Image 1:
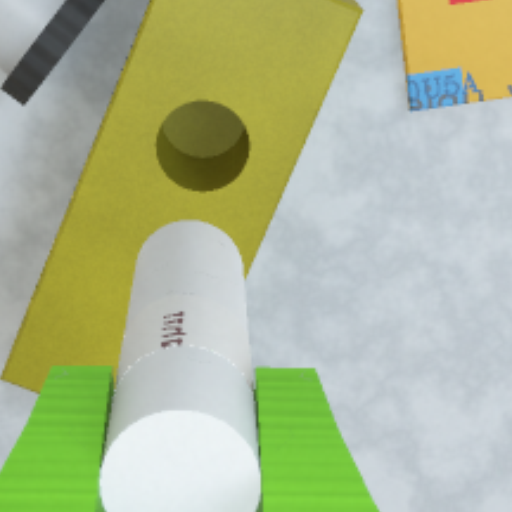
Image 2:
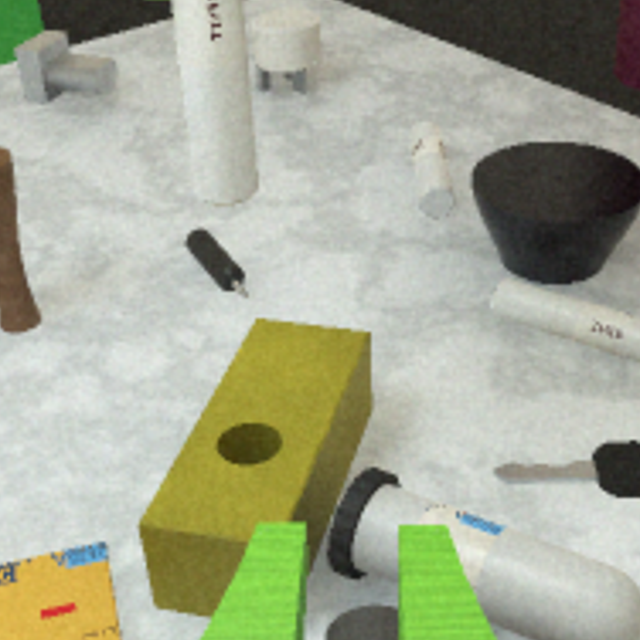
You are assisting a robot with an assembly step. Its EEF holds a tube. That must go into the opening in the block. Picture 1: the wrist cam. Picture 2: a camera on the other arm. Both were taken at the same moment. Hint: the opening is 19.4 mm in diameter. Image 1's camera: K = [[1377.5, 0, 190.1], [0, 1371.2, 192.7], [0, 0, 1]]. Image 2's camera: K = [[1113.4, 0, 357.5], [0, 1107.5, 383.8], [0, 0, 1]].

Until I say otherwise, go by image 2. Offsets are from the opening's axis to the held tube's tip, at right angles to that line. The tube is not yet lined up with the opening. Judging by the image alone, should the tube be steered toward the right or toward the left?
Toward the left
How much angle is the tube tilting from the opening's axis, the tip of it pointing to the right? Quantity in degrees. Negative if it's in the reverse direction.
0
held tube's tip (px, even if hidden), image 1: (189, 269)
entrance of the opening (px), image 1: (202, 146)
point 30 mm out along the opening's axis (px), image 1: (202, 181)
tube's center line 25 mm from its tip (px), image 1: (186, 327)
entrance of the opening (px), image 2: (249, 443)
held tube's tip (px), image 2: (227, 191)
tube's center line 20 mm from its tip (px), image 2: (219, 116)
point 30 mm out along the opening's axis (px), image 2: (240, 361)
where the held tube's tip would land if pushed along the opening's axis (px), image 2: (255, 442)
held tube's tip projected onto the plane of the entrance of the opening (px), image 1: (194, 147)
